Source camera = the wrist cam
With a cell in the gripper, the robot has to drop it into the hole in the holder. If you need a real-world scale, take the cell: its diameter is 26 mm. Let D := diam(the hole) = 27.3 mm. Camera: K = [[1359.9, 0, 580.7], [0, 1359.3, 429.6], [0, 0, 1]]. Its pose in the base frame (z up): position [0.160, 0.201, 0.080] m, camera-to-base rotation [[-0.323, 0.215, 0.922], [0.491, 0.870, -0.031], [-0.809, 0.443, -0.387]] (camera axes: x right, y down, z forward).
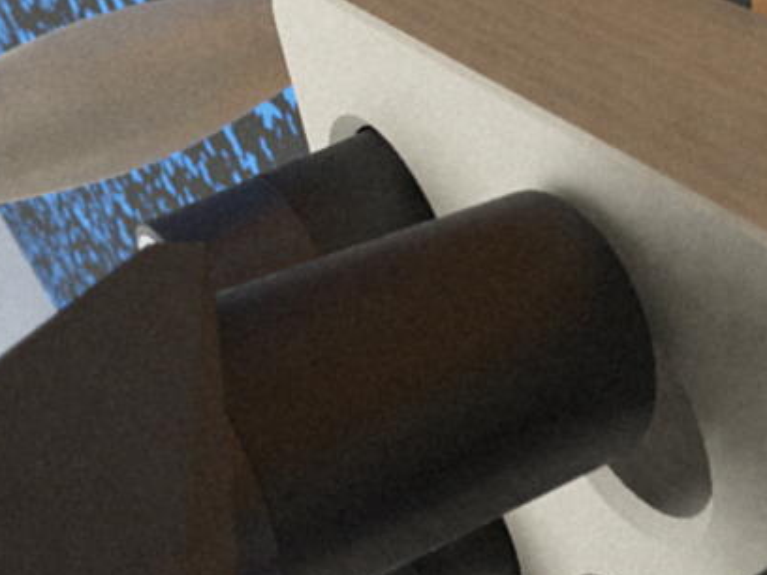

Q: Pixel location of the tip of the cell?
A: (565, 326)
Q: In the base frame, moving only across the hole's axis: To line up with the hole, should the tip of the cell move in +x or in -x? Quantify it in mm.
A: 7 mm +x
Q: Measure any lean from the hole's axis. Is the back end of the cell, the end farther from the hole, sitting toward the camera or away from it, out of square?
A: Toward the camera
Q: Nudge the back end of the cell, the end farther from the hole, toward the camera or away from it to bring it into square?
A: Away from it
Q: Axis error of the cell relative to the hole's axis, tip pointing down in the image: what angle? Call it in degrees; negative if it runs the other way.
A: +3
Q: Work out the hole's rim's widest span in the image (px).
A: 280
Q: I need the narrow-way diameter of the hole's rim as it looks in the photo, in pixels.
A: 116
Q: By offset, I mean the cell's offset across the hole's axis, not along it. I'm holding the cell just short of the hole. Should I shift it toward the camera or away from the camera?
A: I should shift it away from the camera.
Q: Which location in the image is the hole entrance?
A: (609, 404)
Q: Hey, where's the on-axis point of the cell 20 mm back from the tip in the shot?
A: (378, 404)
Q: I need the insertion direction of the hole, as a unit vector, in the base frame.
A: [0.00, 0.00, -1.00]
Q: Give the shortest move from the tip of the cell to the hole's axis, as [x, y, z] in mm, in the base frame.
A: [7.5, 7.9, 0.0]
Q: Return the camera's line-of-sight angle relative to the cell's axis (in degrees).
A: 58
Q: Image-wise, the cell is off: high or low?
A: High
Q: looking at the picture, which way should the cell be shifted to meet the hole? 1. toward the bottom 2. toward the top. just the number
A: 1
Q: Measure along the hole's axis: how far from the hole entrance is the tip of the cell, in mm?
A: 3 mm
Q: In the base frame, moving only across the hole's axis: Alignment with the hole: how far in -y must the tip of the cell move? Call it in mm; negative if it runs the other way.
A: -8
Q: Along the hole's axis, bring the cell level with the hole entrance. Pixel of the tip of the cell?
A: (595, 311)
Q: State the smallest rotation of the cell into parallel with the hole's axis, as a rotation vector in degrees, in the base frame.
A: [-3, 8, 0]
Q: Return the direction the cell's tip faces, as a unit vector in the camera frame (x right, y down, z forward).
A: [0.78, -0.36, 0.51]
